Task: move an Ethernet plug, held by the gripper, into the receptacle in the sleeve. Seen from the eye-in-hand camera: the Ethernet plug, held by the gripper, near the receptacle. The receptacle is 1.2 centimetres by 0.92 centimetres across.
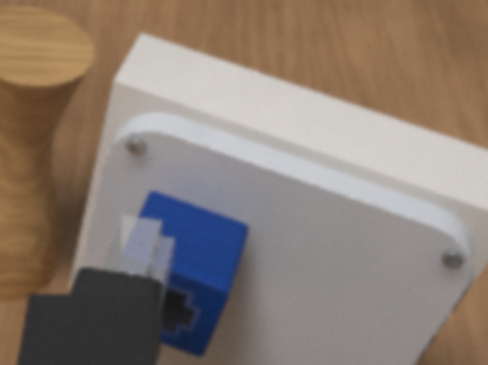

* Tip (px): (141, 243)
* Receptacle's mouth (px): (163, 308)
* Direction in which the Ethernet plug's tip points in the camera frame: [0.22, -0.60, 0.77]
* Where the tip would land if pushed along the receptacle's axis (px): (157, 204)
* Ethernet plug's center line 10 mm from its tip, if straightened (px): (122, 287)
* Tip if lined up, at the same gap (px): (148, 347)
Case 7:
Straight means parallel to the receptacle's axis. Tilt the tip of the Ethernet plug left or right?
Right
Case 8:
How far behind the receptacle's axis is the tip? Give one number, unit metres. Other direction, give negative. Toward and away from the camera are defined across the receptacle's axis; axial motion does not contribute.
-0.025
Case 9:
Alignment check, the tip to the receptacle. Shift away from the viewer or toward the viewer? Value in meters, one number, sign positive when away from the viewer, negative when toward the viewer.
0.025
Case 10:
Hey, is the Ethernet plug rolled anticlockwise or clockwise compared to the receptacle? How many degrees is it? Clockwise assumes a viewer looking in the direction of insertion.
11° anticlockwise
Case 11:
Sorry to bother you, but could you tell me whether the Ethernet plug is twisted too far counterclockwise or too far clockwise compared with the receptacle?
Counterclockwise
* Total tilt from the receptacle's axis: 5°
